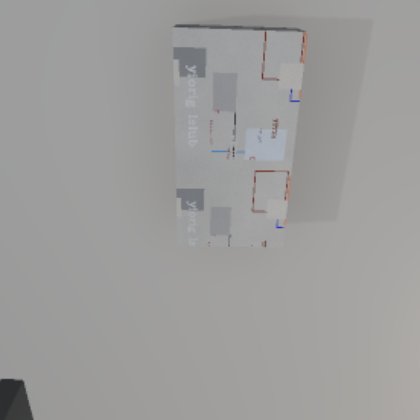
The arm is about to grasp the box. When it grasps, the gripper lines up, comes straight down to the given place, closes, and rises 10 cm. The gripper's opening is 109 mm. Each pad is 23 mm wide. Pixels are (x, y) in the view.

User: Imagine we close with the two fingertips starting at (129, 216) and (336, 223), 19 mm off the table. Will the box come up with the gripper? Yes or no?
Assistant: Yes
